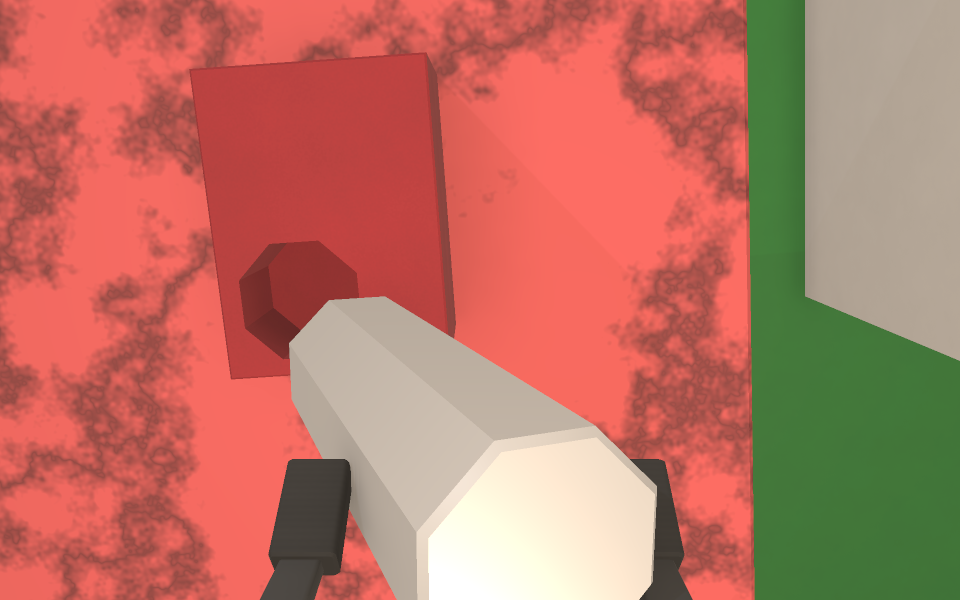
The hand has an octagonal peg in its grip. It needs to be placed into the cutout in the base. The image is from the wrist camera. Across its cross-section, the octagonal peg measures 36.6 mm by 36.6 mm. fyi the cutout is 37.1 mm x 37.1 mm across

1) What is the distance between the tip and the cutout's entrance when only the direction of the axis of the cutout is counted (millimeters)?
34 mm
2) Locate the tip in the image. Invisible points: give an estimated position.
[358, 363]
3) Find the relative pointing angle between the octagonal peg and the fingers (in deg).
39.8°
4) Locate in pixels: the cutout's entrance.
[300, 300]
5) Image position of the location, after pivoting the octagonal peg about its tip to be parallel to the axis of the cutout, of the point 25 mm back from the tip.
[341, 391]
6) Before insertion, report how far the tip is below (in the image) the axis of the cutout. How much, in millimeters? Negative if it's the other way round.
11
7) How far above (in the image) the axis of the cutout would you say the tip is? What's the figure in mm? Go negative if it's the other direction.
-11
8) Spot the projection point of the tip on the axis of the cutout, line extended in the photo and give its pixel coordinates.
[270, 324]
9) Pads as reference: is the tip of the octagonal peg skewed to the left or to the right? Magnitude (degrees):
Left, 22.1°
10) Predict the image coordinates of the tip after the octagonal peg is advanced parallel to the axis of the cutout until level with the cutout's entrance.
[375, 334]
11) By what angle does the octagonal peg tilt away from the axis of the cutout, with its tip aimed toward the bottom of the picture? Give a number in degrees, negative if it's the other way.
0.2
